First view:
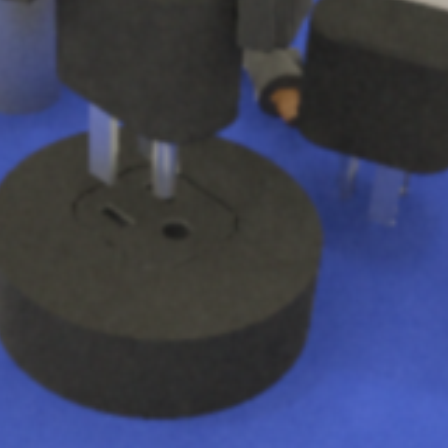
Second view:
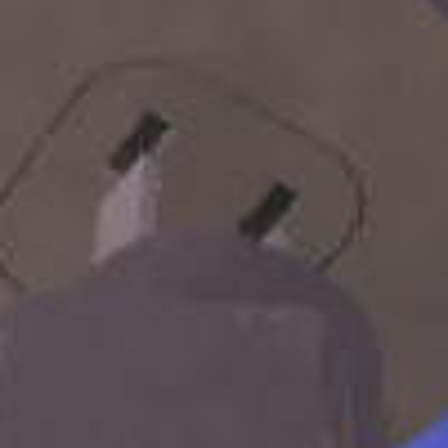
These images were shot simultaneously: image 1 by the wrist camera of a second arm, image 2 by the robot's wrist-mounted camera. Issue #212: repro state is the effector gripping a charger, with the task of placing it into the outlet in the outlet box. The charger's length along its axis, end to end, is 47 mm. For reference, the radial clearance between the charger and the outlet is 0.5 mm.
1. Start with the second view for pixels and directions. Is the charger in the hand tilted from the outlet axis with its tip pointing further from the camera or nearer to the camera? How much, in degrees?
further, 2.3°

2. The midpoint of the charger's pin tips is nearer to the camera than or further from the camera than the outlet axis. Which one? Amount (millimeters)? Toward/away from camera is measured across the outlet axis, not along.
nearer, 3 mm

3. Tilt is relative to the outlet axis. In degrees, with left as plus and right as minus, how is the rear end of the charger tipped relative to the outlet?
-4.2°

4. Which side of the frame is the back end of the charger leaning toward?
Right

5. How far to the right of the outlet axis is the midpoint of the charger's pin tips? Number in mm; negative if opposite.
0
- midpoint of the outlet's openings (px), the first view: (156, 215)
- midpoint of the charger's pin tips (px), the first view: (144, 180)
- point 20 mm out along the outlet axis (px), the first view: (160, 133)
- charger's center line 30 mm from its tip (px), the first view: (148, 41)
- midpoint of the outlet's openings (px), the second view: (171, 222)
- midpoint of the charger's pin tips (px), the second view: (160, 259)
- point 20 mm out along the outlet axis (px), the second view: (141, 387)
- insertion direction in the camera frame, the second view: [0.07, -0.52, 0.85]
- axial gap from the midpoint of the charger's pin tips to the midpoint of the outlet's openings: 8 mm
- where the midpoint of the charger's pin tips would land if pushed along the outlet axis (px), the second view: (171, 197)
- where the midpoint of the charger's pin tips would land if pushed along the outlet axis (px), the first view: (143, 212)

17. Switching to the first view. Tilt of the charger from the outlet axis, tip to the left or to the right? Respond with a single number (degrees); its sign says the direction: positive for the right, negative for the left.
0.6

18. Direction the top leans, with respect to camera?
Away from the camera.

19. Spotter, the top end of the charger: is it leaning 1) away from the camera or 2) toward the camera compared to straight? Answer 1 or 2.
1
